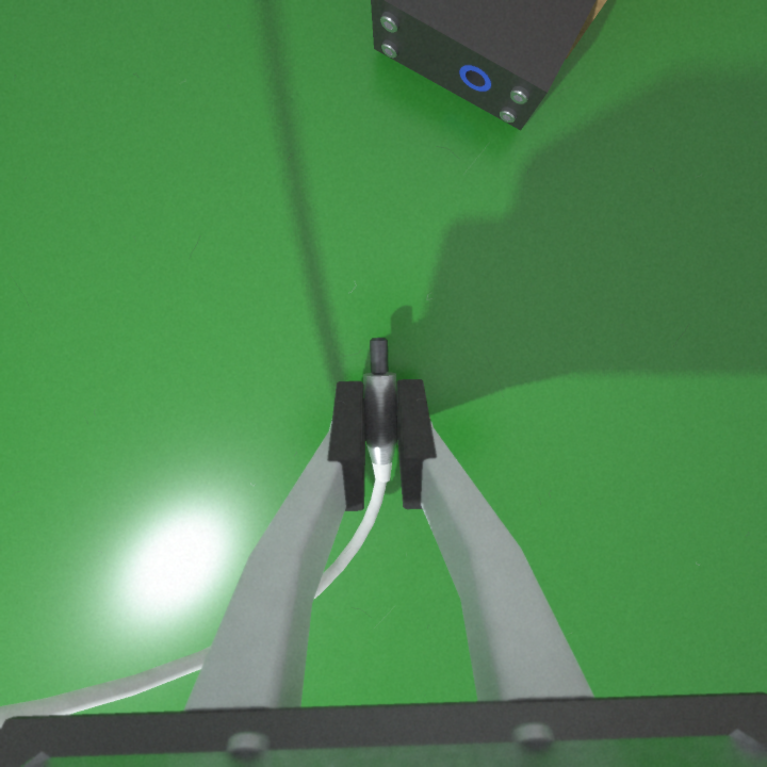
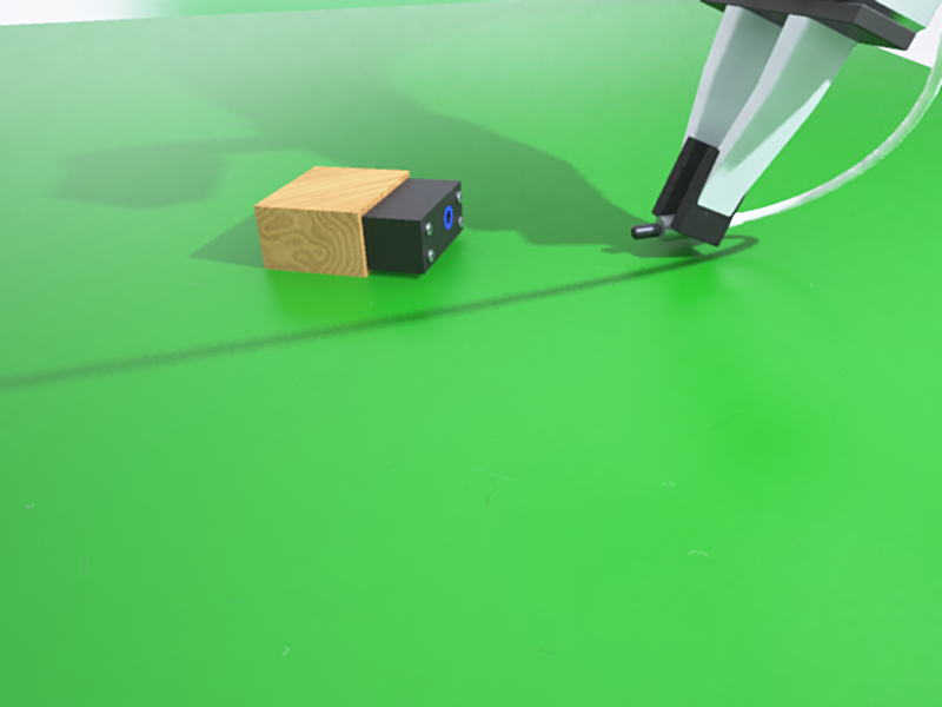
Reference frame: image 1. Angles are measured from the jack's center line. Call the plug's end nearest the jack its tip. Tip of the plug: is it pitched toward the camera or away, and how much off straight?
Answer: Away, 2°

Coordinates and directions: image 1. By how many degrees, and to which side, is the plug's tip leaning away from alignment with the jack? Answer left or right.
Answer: 29 degrees, left

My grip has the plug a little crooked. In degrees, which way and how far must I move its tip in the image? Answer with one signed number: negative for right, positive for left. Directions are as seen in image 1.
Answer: -29°

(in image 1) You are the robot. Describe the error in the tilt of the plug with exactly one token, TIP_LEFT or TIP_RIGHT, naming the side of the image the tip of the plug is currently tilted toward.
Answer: TIP_LEFT

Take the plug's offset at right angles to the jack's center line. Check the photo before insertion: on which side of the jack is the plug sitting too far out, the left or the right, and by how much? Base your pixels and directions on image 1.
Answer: The right, 8.4 mm

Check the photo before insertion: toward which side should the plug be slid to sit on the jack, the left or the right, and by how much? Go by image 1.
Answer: The left, 8.4 mm

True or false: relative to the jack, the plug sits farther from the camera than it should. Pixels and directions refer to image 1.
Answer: True

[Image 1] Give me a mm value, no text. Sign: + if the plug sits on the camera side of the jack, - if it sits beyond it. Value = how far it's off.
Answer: -4.2
